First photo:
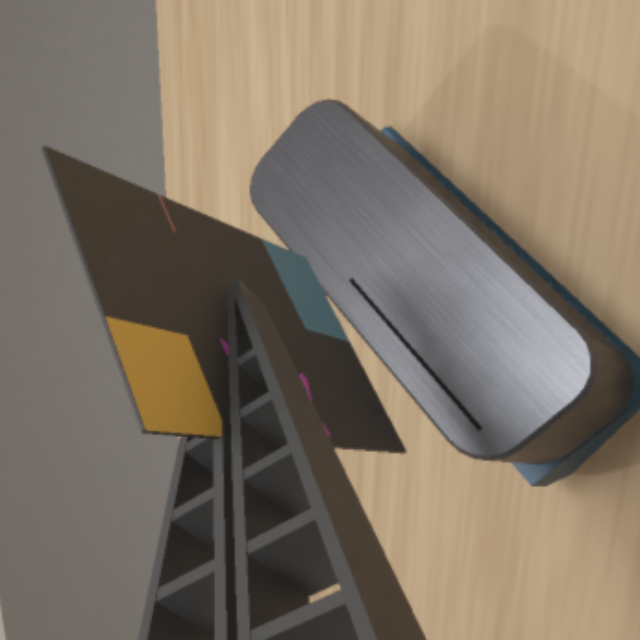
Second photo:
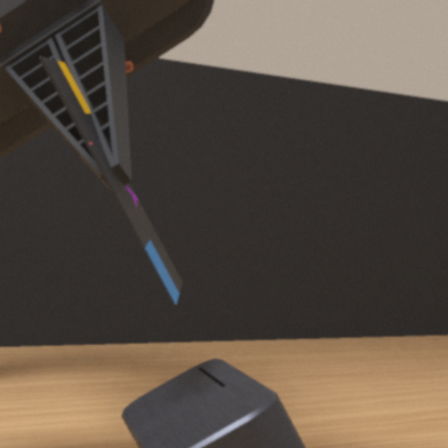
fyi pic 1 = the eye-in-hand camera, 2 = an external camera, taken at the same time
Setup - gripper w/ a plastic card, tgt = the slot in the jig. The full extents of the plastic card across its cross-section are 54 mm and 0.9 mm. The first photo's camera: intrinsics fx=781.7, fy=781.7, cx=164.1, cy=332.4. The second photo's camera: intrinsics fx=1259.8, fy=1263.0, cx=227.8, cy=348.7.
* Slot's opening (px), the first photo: [410, 349]
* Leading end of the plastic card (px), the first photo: [352, 349]
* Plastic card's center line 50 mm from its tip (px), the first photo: [226, 313]
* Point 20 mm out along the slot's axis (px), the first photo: [376, 338]
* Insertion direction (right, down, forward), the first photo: [0.65, 0.15, 0.75]
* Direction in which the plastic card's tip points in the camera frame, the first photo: [0.65, 0.15, 0.75]
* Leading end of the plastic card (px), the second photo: [178, 294]
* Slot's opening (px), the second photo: [210, 376]
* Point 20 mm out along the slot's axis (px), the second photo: [182, 324]
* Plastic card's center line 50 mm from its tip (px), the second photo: [106, 159]
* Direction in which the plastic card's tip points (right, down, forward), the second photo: [0.47, 0.87, 0.16]
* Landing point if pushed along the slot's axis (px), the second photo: [219, 370]
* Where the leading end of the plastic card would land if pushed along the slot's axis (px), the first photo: [404, 364]

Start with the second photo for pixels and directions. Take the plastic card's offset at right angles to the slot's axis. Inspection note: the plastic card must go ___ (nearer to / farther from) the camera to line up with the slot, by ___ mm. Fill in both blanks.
Nearer to, 2.3 mm

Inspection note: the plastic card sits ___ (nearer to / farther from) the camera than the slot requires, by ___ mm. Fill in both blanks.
Farther from, 2.3 mm

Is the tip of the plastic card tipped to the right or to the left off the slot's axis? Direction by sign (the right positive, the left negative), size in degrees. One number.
0

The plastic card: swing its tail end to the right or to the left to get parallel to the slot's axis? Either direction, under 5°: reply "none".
none

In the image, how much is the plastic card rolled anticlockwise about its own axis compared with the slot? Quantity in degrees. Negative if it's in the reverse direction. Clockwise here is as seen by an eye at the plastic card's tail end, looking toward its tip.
-11

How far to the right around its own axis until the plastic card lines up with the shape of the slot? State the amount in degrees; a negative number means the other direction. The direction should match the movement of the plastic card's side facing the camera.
11

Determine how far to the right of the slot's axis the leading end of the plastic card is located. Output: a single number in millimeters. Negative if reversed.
3.6

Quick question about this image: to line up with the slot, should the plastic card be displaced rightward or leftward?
It should be displaced leftward.

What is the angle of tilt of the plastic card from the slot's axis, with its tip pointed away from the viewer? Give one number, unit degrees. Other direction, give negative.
0

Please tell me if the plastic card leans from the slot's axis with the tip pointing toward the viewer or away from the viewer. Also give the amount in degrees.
0°

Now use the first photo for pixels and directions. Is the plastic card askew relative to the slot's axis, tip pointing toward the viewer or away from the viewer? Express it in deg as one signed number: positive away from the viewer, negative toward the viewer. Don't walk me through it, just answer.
0
